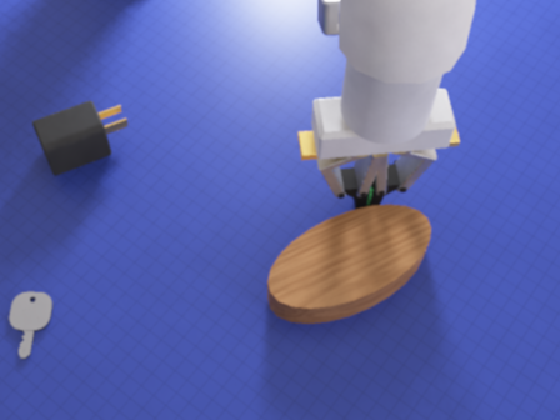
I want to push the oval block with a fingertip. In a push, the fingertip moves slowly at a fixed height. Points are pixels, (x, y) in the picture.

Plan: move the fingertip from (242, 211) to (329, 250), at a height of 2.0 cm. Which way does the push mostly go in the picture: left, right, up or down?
right

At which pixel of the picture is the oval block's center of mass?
(349, 263)

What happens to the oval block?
It slides along with almost no turn.
